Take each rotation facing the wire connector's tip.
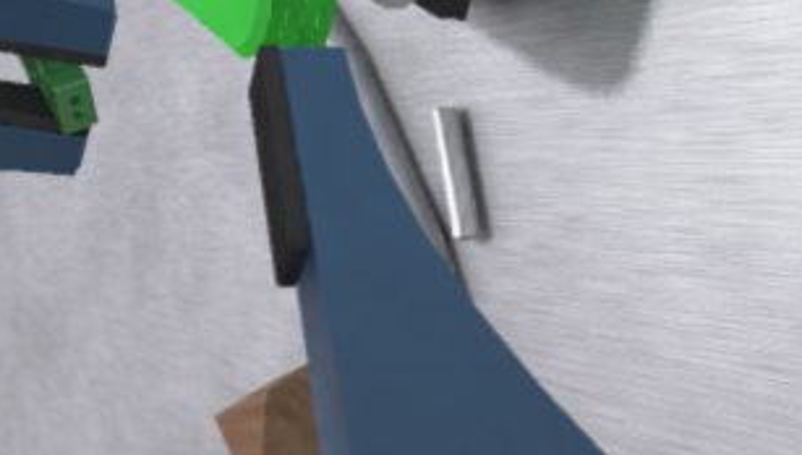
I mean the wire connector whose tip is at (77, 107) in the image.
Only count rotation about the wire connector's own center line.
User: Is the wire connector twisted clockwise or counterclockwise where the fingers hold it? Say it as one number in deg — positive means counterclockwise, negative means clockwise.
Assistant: 24

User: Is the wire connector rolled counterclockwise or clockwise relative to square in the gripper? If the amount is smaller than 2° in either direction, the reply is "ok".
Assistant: counterclockwise
